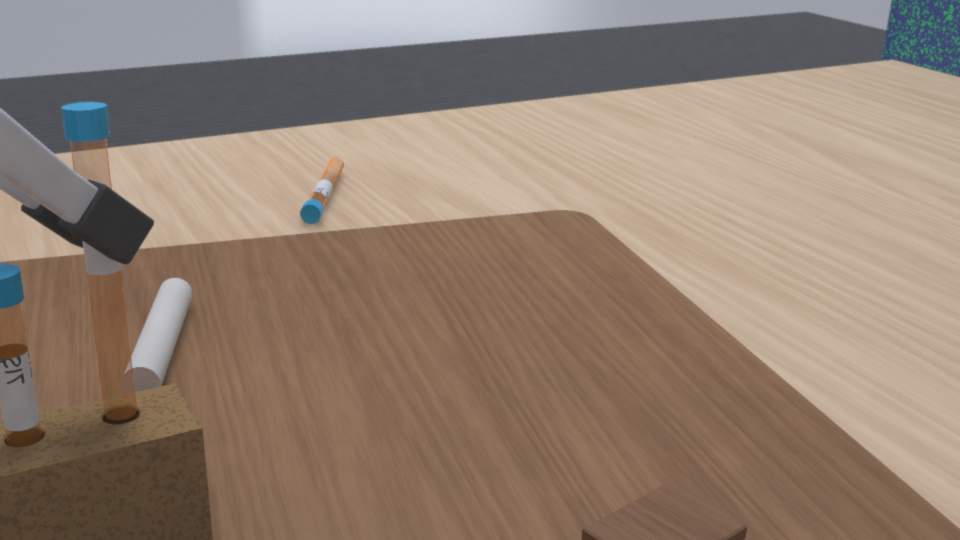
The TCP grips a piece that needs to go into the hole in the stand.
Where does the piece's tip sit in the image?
(121, 413)

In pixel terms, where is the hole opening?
(120, 414)

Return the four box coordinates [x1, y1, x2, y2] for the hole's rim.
[102, 405, 139, 423]

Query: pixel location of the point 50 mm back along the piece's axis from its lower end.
(99, 237)

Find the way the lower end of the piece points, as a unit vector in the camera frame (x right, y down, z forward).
[0.00, 0.94, 0.34]

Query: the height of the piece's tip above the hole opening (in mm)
0.4 mm

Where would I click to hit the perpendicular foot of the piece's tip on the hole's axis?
(120, 413)

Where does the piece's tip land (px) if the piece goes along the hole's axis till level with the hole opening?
(121, 415)

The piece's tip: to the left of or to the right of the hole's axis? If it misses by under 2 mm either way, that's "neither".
neither

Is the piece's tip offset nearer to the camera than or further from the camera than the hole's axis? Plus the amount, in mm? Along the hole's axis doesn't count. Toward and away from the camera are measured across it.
Nearer, 0.5 mm

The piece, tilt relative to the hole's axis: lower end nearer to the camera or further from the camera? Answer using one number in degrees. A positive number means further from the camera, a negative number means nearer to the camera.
-3

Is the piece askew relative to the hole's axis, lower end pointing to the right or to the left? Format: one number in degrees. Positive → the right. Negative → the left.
0
